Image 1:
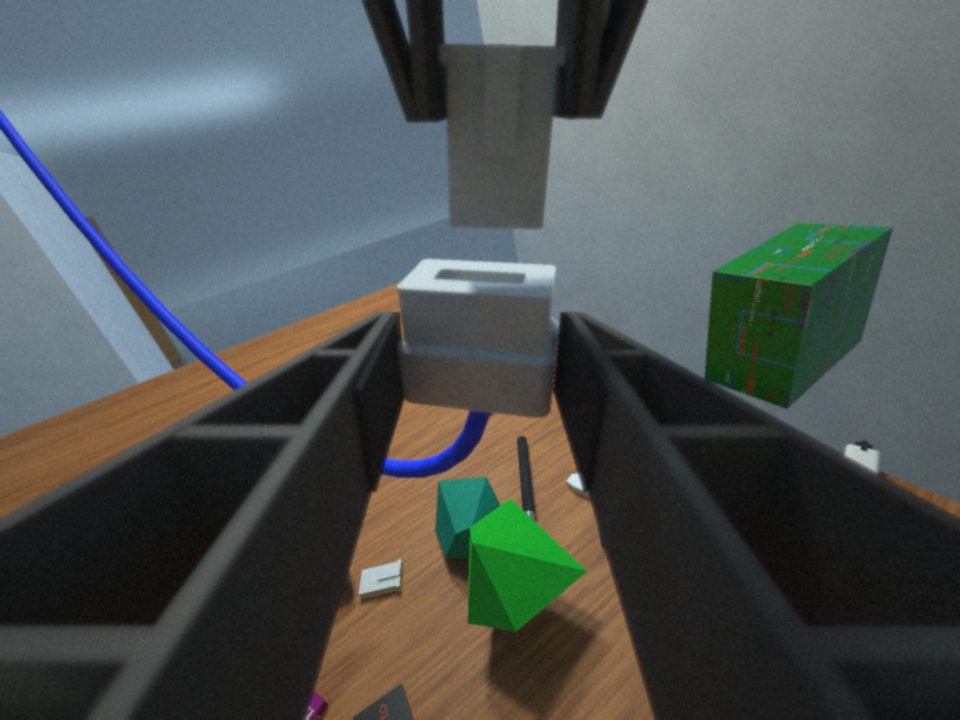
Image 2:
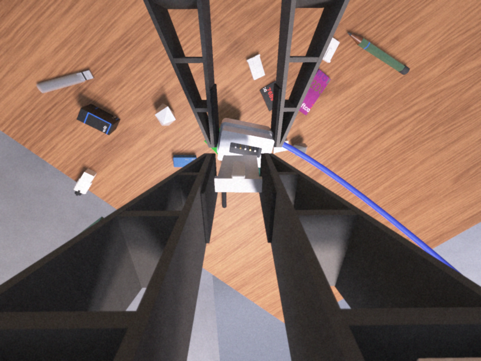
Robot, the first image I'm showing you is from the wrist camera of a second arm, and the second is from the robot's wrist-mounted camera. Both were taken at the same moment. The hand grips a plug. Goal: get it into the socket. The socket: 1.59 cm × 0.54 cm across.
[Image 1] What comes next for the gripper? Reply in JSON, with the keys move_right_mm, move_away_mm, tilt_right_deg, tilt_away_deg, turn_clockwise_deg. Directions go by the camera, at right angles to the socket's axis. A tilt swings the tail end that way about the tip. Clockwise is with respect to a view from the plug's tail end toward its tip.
{"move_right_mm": -2.8, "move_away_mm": -1.9, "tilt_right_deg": -2, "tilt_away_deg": -1, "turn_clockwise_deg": 11}
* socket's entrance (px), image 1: (480, 276)
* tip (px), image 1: (495, 225)
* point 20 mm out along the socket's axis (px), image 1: (477, 149)
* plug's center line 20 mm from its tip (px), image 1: (500, 83)
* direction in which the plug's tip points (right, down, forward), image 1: [-0.02, 0.85, 0.52]
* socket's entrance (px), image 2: (245, 150)
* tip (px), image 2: (240, 160)
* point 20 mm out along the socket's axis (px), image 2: (247, 166)
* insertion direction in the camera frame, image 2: [-0.01, -0.46, 0.89]
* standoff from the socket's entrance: 8 mm
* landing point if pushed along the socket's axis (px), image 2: (239, 153)
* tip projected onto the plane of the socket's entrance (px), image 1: (495, 272)
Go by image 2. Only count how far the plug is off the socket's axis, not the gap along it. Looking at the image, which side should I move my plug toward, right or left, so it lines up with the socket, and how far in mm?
Right, 3 mm
